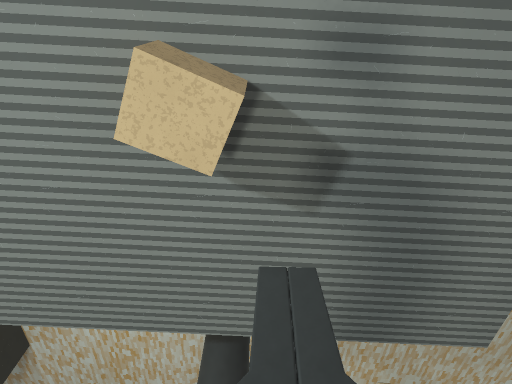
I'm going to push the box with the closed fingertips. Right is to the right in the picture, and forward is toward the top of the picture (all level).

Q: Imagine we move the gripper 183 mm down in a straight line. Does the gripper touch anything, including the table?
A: No.
